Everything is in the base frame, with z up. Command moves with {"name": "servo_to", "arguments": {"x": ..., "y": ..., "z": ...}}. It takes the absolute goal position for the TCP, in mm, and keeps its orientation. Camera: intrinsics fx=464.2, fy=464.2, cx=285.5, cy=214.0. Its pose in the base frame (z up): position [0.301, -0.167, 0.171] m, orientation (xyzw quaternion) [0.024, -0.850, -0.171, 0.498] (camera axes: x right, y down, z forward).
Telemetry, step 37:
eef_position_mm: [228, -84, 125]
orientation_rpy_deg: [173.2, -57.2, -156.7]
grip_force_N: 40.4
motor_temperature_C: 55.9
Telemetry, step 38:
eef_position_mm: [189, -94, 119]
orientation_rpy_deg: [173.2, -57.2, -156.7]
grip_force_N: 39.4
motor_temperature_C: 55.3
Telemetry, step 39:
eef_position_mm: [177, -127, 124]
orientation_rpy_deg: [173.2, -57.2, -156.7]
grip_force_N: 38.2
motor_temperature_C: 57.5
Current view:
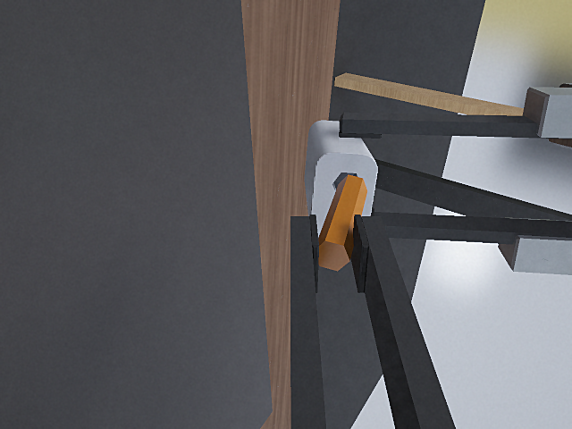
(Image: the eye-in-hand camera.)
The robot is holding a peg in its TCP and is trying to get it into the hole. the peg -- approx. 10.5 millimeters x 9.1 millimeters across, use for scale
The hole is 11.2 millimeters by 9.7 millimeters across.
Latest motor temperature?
57.5 C
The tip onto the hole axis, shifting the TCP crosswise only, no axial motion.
{"name": "servo_to", "arguments": {"x": 177, "y": -125, "z": 124}}
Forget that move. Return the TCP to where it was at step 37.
{"name": "servo_to", "arguments": {"x": 228, "y": -84, "z": 125}}
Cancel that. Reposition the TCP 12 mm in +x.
{"name": "servo_to", "arguments": {"x": 189, "y": -127, "z": 124}}
